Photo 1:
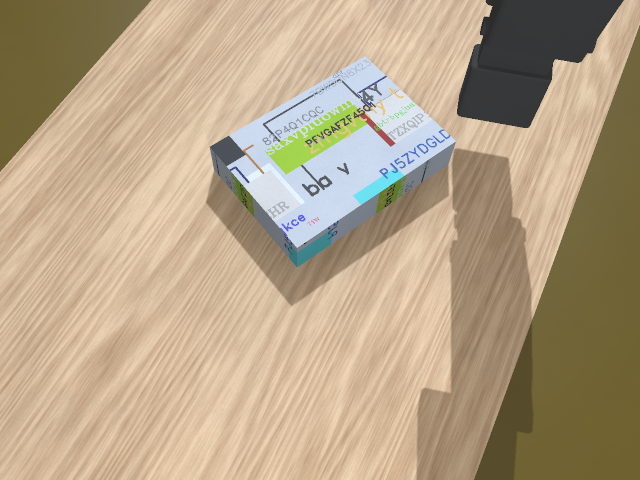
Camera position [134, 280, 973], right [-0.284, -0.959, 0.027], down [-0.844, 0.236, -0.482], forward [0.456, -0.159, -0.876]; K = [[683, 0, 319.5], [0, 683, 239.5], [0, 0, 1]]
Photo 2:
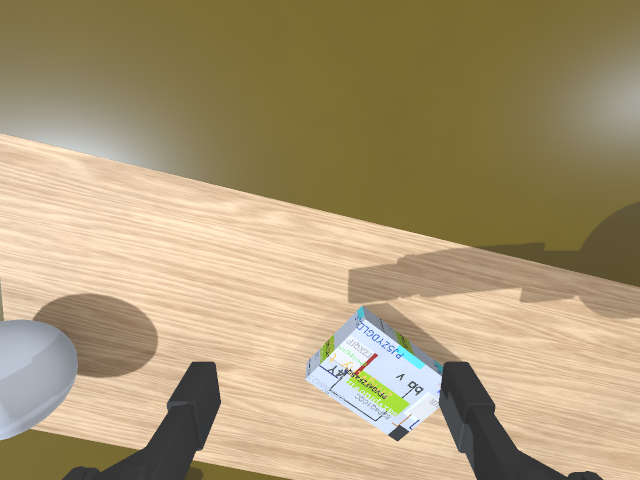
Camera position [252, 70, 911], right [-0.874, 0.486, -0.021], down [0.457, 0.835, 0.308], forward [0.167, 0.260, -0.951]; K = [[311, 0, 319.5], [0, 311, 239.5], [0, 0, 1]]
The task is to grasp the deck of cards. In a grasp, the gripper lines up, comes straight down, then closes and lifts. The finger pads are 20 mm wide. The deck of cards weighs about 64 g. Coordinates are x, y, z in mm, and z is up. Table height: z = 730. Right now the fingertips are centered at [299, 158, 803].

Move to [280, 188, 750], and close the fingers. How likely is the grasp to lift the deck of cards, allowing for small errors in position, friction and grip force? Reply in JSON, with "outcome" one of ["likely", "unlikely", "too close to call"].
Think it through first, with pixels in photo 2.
Open fingertips: [301, 342] and [458, 342]
Their height above the table: 20 mm
Way in: clear.
Between the pads: nothing. They close 3 mm short of it.
Answer: {"outcome": "unlikely"}

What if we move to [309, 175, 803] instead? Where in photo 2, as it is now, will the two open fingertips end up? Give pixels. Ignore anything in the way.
[222, 418] and [434, 419]

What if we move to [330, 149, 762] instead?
[189, 339] and [357, 339]

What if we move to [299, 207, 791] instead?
[281, 434] and [469, 435]

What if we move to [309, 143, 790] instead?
[192, 347] and [397, 347]

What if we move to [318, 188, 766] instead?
[241, 385] and [405, 385]

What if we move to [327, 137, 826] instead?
[100, 417] and [365, 419]

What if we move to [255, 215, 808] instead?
[370, 447] and [590, 448]

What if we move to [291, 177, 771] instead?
[269, 358] and [446, 358]
